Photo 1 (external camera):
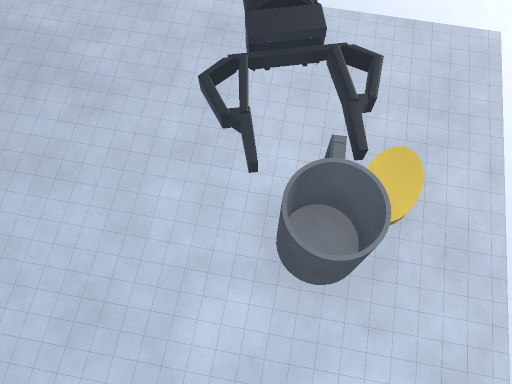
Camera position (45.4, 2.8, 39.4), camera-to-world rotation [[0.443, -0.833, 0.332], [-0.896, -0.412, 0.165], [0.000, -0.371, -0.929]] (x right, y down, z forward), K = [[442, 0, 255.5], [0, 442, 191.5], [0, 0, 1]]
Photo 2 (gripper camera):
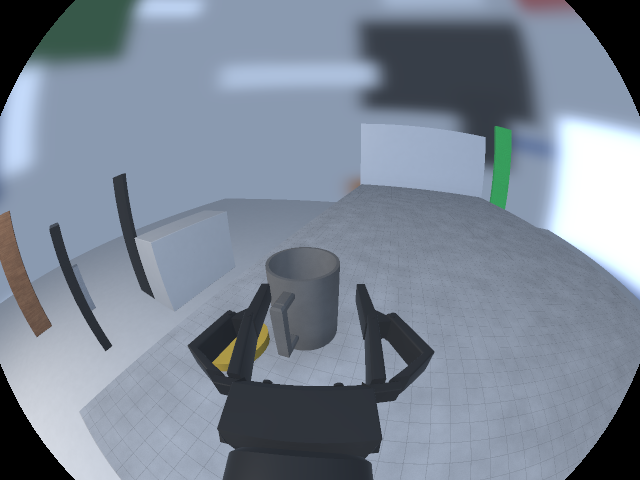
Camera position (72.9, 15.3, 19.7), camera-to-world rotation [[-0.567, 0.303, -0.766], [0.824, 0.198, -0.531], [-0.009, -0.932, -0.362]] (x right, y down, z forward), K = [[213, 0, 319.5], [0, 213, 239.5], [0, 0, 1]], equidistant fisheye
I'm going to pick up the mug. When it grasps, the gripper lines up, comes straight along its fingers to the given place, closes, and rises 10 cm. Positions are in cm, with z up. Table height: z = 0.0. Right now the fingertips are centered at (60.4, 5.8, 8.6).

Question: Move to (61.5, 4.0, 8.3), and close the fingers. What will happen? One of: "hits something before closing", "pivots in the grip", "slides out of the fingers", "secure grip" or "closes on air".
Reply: secure grip

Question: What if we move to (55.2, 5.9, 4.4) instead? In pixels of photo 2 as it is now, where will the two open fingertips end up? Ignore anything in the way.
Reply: (307, 301) and (373, 300)

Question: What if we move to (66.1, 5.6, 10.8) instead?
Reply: (211, 300) and (317, 306)

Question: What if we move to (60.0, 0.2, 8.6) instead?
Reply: (238, 271) and (308, 273)

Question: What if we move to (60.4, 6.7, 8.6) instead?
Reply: (277, 295) and (364, 295)

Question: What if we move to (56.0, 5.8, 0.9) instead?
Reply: (304, 325) and (366, 324)

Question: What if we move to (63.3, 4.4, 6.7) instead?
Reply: (241, 316) and (325, 320)

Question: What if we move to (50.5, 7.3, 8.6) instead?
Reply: (339, 256) and (400, 255)

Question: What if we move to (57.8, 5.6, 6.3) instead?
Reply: (289, 297) and (363, 296)
